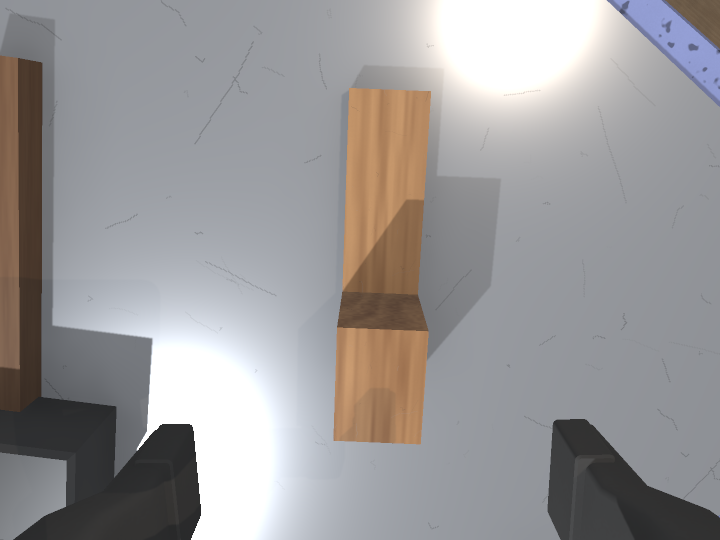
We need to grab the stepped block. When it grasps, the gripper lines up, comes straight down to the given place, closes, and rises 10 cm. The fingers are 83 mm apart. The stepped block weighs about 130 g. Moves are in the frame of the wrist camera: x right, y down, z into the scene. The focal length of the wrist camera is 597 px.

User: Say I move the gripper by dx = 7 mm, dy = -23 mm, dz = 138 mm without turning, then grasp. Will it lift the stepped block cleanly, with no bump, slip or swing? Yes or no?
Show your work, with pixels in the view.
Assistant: Open fingertips: (293, 323) and (470, 320)
Their height above the table: 52 mm
Way in: clear.
The fingers overlap it by 18 mm from their tips.
Width at the pads: 40 mm
Once gripped, the pads press on it head-on.
Weight: about 130 g
Center of mass: (380, 314), 3 mm horizontally from the middle of where it's gripped
The pads can hold that.
Answer: Yes

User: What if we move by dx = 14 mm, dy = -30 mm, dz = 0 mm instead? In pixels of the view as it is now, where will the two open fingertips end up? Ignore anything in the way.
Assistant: (255, 346) and (606, 341)

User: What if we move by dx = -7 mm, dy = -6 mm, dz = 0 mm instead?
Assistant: (170, 447) and (521, 443)

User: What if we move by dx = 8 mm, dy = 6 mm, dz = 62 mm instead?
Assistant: (270, 428) and (514, 425)

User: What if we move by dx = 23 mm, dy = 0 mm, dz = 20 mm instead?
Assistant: (303, 446) and (612, 443)

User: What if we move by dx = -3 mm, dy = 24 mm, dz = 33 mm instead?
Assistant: (219, 514) and (503, 512)

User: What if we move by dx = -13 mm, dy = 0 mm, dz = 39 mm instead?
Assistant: (191, 427) and (465, 424)

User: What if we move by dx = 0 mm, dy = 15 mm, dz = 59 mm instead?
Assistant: (245, 457) and (493, 454)
